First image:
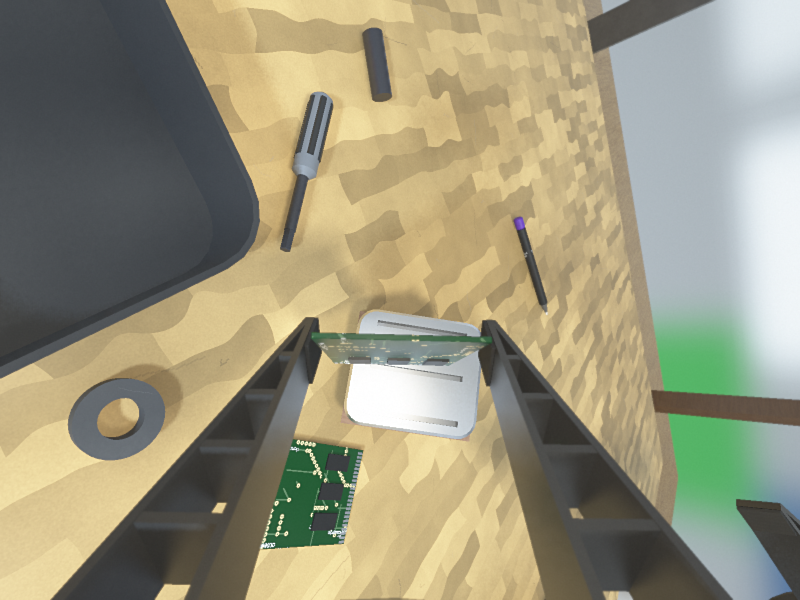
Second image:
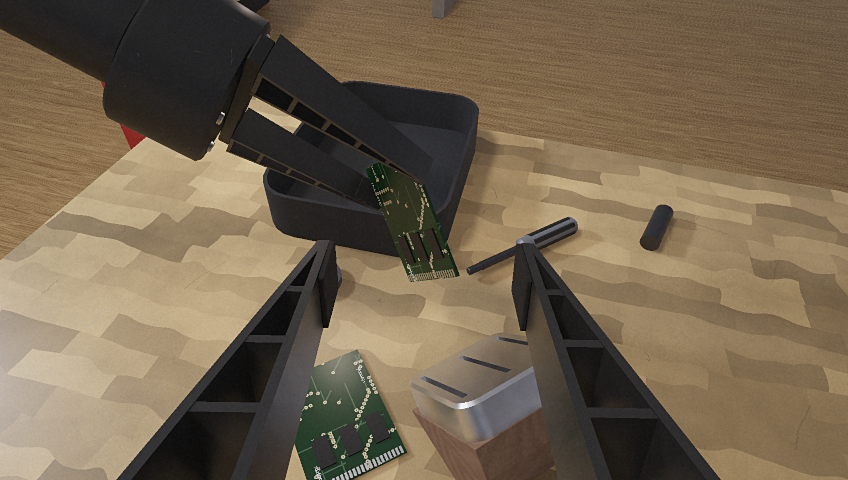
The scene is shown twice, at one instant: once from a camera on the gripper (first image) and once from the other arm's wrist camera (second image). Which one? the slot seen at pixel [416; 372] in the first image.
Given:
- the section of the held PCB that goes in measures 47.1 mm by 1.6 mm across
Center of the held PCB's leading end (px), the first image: (391, 362)
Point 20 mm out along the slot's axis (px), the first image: (421, 368)
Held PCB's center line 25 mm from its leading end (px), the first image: (395, 355)
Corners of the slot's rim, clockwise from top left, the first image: (371, 362), (462, 376), (462, 382), (370, 368)
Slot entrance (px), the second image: (482, 363)
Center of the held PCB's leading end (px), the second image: (433, 279)
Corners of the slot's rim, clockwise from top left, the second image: (457, 358), (462, 355), (511, 369), (506, 372)
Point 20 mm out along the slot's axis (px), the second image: (467, 324)
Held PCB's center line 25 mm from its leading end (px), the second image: (414, 232)
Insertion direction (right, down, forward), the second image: [0.36, 0.93, 0.05]
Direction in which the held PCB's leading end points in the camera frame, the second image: [0.36, 0.93, 0.05]
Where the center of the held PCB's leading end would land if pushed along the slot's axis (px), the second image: (465, 360)
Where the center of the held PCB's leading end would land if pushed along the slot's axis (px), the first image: (387, 371)
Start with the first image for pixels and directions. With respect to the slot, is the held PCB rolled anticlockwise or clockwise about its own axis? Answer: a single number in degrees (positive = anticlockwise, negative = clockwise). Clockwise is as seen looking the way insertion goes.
7
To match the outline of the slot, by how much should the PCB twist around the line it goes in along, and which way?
Clockwise, 7°.
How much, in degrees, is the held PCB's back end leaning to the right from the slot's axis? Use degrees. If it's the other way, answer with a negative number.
0
